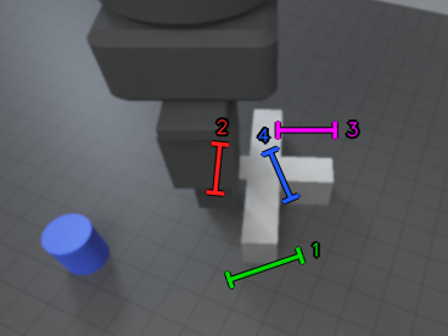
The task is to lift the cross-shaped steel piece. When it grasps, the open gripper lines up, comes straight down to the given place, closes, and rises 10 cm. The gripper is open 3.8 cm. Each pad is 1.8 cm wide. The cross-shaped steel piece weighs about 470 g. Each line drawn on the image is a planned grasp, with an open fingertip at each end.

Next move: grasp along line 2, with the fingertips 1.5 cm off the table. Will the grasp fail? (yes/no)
no
